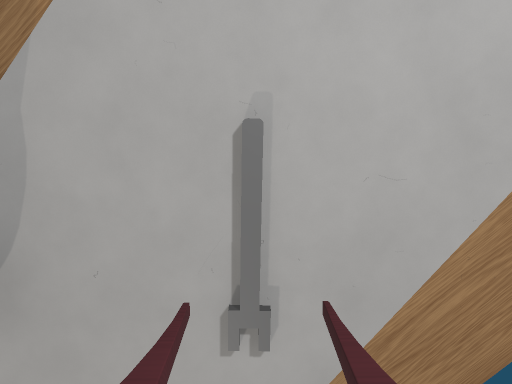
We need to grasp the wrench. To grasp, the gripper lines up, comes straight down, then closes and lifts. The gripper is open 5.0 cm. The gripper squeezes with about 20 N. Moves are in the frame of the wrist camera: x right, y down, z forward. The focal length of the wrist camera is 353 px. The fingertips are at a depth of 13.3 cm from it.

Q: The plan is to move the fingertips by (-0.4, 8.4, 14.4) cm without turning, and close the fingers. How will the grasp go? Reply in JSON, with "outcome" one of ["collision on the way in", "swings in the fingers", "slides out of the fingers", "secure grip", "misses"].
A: {"outcome": "misses"}

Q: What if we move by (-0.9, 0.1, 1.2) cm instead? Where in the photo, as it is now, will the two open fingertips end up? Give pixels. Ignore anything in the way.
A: (172, 299) and (293, 298)

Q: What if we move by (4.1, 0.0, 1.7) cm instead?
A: (294, 295) and (412, 294)
